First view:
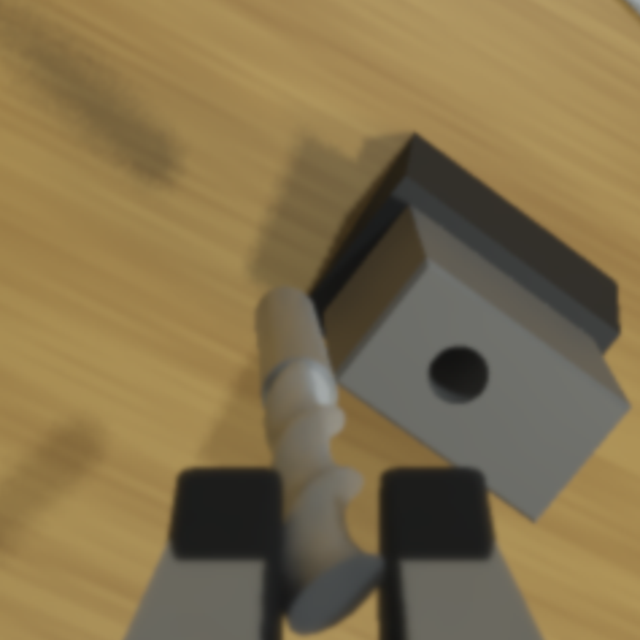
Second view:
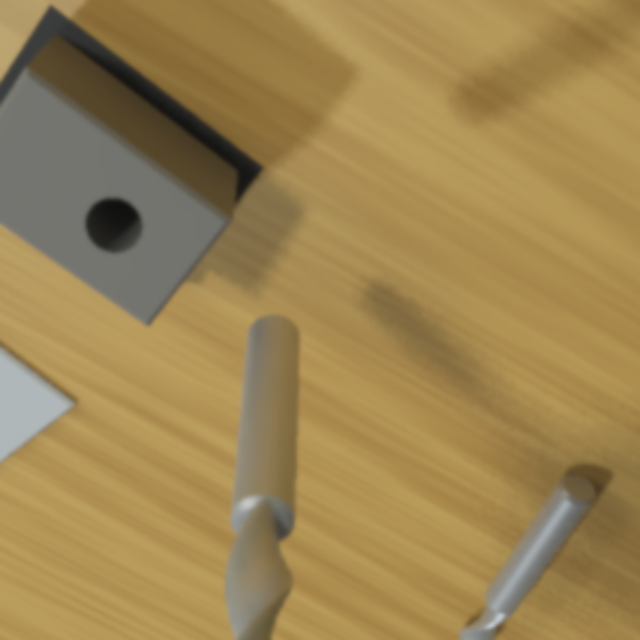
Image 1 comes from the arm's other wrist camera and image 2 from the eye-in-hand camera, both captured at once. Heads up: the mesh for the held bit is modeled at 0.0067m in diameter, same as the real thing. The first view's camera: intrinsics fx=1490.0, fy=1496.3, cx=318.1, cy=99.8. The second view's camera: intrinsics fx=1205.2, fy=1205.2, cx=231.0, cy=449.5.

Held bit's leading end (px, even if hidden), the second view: [273, 334]
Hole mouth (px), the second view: [113, 225]
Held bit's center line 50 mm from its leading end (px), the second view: [257, 614]
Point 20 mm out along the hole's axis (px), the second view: [94, 279]
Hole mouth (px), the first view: [458, 375]
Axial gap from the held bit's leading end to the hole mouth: 9 mm
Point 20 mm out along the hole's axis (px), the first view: [480, 446]
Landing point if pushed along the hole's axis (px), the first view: [283, 288]
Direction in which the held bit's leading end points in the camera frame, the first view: [-0.06, -0.05, 1.00]
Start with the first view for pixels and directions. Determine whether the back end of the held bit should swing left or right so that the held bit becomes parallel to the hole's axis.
Left
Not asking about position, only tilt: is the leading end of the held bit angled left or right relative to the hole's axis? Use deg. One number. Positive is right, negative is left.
-3
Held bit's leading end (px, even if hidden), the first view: [284, 314]
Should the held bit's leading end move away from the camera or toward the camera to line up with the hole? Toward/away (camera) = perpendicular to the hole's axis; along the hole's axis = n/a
Away
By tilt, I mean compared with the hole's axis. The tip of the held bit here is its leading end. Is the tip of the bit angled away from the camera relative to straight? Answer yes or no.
yes
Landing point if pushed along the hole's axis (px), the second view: [273, 307]
